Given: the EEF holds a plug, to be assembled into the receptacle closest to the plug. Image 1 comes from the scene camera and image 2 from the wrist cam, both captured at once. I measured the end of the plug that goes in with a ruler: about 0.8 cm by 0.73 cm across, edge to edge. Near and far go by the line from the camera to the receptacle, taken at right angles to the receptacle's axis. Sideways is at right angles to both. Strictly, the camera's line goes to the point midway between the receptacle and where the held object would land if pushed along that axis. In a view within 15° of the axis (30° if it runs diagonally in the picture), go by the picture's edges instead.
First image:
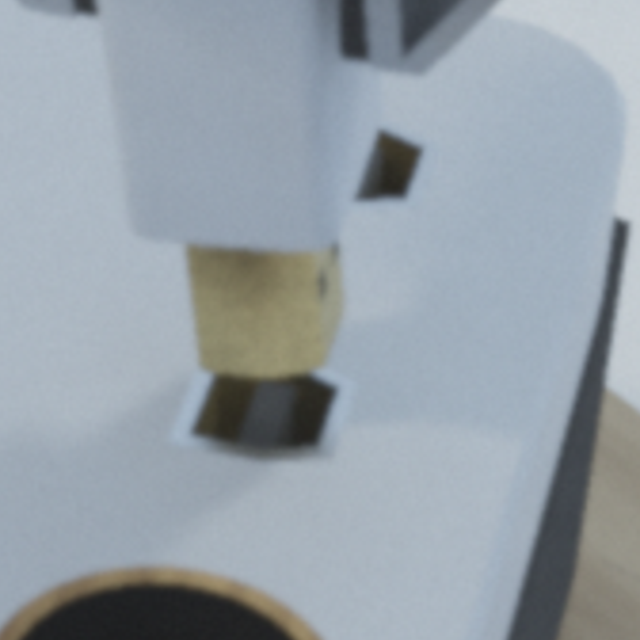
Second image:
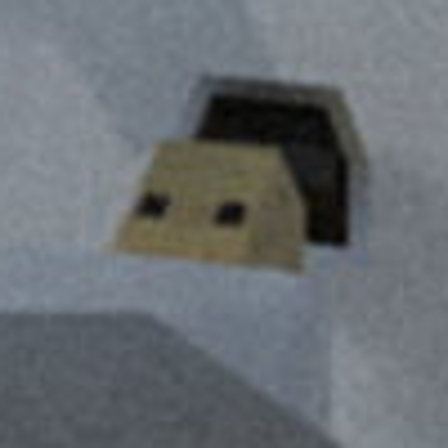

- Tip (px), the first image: (275, 336)
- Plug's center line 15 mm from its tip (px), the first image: (253, 132)
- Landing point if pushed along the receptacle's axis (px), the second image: (245, 167)
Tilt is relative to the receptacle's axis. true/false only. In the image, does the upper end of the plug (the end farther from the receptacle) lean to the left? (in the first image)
true
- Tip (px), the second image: (223, 205)
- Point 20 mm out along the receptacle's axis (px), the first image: (290, 134)
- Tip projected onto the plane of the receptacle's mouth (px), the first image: (270, 393)
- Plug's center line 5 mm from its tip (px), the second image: (199, 268)
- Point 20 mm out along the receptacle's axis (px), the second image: (149, 385)
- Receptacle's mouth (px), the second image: (268, 169)
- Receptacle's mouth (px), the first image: (267, 405)
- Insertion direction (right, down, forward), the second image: [0.26, -0.24, 0.94]
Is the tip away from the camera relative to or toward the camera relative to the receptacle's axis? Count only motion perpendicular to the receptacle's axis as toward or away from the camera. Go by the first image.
Away
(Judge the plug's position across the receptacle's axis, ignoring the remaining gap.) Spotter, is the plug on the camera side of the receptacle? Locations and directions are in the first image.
No
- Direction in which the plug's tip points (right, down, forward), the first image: [0.14, 0.74, 0.65]
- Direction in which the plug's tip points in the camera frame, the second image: [0.22, -0.38, 0.90]
